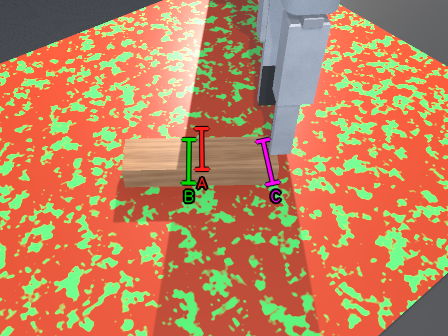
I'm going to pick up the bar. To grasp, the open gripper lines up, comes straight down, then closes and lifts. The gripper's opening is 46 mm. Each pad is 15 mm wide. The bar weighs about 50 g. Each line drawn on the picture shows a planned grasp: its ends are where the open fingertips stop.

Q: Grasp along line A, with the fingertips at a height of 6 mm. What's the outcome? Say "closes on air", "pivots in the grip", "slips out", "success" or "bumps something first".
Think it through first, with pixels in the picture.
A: Open fingertips: [201, 128] and [202, 169]
Way in: a finger hits the bar at [211, 157].
Answer: bumps something first
